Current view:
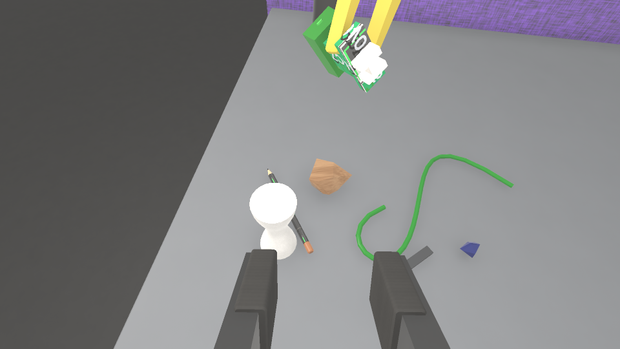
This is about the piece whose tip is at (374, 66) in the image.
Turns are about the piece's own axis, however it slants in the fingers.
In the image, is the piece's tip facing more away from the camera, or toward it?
toward
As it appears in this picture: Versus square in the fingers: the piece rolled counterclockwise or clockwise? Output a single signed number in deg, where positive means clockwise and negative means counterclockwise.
+18
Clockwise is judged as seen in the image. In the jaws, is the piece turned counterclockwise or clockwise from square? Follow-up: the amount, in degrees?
18 degrees clockwise
